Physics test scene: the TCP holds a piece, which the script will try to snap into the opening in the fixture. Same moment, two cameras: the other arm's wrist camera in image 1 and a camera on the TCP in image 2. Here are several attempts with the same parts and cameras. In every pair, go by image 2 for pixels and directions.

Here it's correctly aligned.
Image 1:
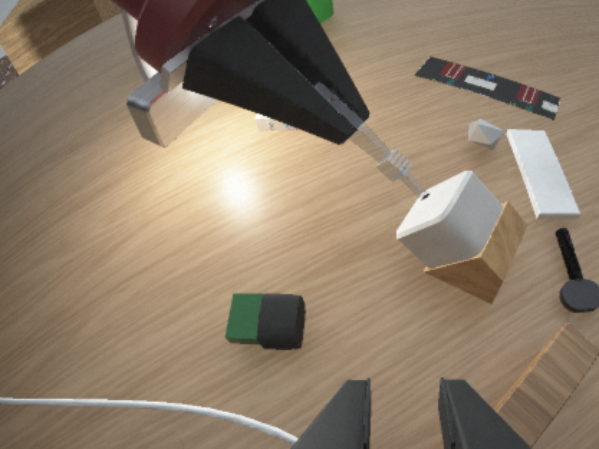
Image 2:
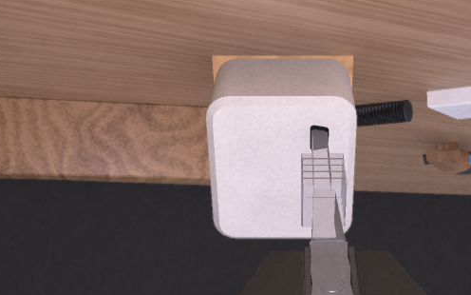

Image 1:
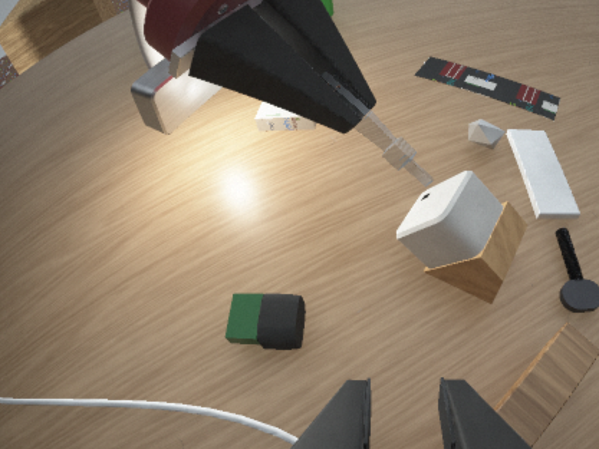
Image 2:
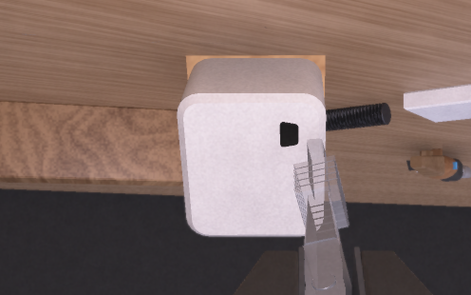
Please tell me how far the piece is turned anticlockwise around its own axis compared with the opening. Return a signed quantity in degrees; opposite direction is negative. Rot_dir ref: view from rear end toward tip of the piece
14
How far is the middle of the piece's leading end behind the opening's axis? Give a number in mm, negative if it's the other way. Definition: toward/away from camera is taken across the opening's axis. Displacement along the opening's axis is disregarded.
2.3
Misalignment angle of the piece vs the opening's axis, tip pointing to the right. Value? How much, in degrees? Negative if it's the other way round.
-1
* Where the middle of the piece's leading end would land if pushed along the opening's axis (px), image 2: (316, 142)

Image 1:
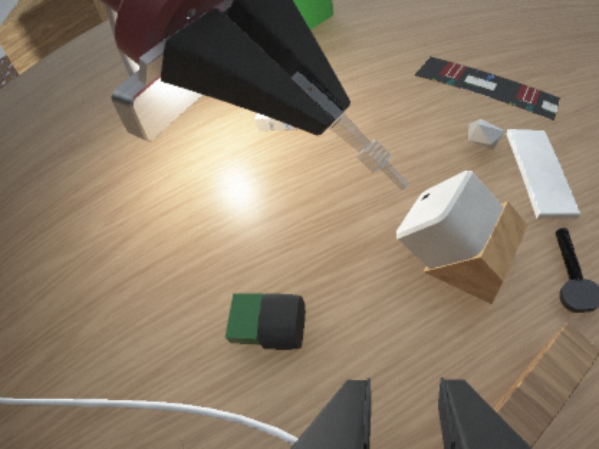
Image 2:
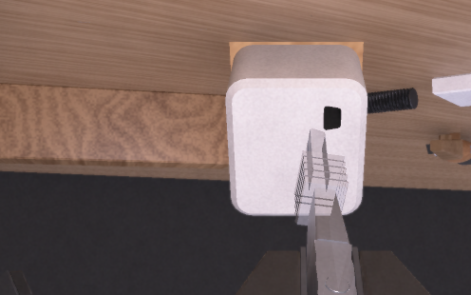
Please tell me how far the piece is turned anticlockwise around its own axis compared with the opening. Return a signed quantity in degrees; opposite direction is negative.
-9
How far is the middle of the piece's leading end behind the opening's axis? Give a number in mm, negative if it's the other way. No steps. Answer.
-0.7
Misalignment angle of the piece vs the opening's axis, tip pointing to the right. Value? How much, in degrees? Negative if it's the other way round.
-1
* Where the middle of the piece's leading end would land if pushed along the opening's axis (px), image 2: (314, 117)

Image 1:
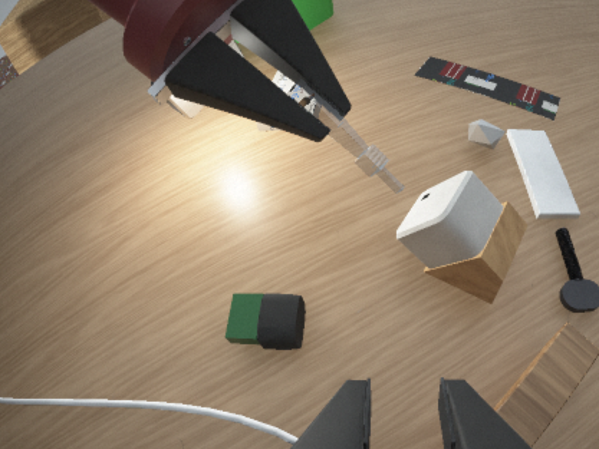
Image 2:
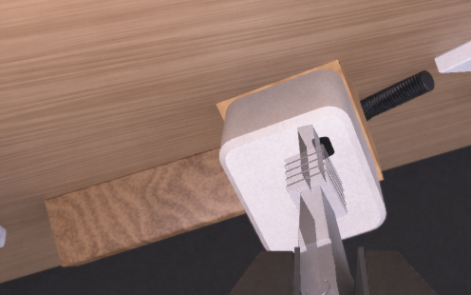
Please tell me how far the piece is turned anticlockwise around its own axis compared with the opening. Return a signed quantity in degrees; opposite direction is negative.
3
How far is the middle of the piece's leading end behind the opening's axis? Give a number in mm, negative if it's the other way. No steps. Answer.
-9.5
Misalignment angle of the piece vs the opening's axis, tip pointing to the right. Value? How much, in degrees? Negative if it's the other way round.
-1
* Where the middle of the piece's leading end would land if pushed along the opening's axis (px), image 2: (307, 115)

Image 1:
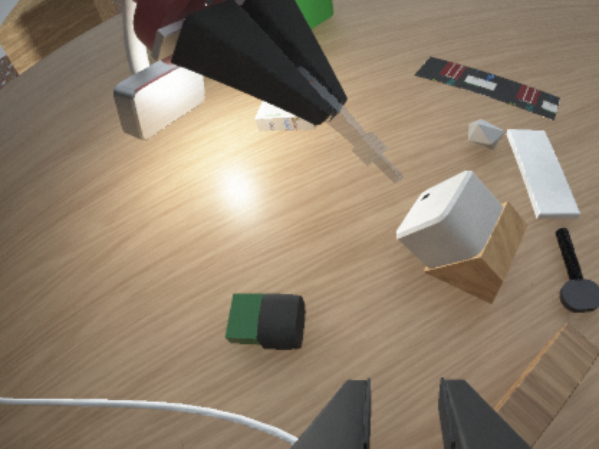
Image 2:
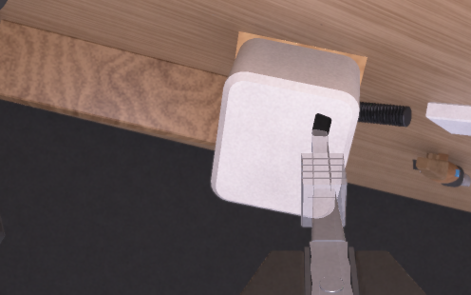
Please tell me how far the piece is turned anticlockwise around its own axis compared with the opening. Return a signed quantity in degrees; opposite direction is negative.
10
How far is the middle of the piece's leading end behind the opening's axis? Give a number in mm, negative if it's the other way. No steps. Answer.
-4.5
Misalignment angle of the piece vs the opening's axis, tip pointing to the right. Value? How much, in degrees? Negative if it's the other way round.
-5
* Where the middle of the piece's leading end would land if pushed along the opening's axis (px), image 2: (323, 110)

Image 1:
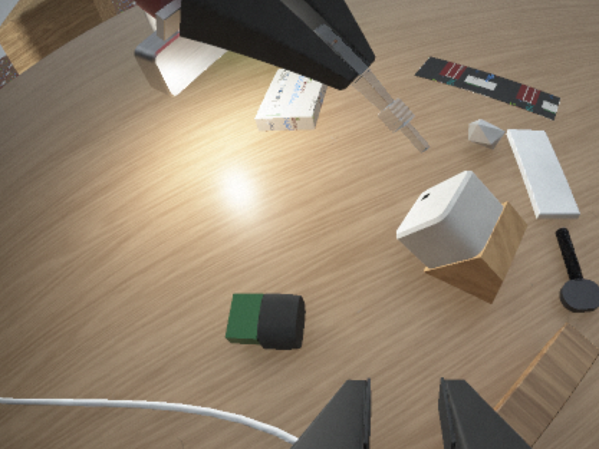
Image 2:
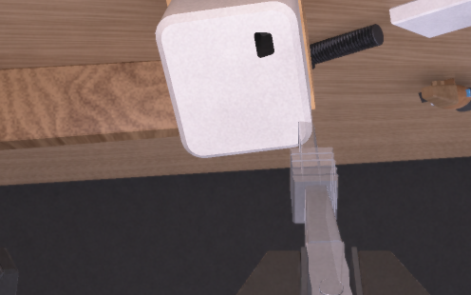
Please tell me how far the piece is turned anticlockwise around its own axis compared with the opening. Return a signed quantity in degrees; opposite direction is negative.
-8
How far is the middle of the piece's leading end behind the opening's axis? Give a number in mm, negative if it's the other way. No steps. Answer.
13.9
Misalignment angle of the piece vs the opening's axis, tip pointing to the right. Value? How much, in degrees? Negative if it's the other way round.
-3
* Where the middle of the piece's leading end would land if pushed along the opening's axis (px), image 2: (304, 97)
